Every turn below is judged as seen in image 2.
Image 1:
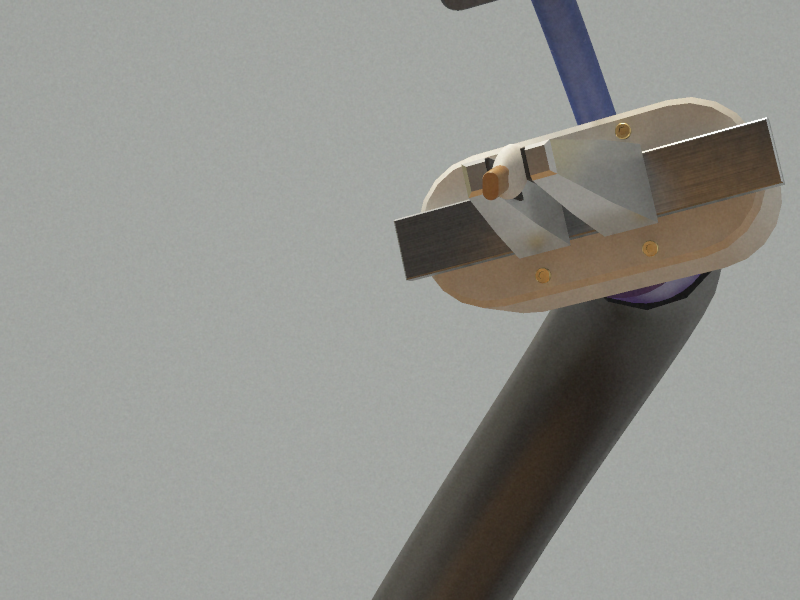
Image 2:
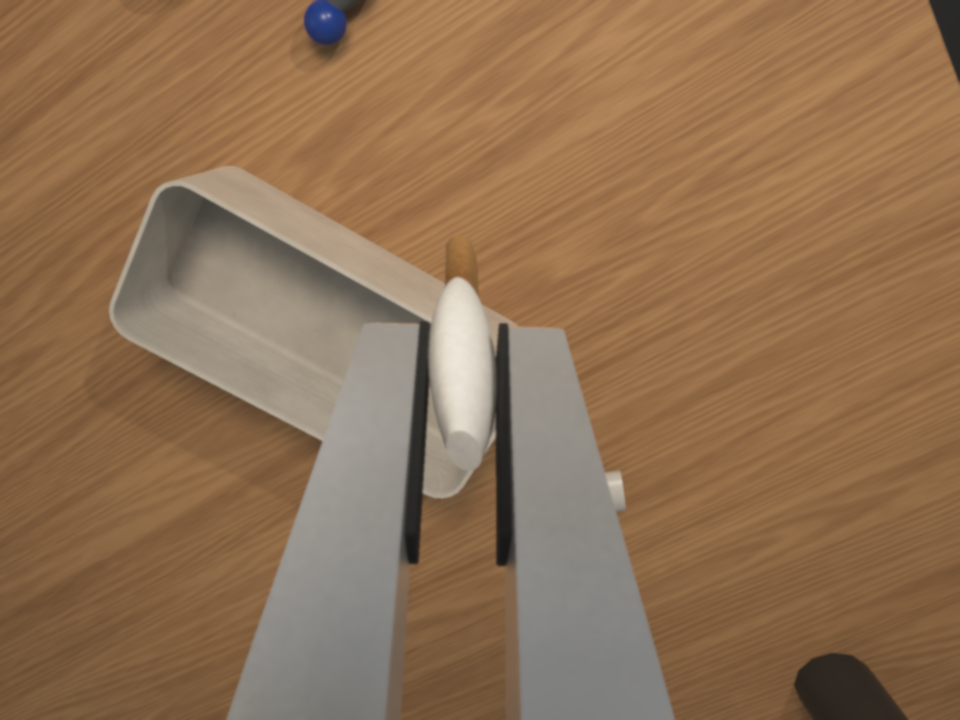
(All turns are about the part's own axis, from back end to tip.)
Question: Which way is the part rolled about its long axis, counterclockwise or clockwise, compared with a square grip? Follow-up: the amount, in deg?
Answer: Counterclockwise, 17°
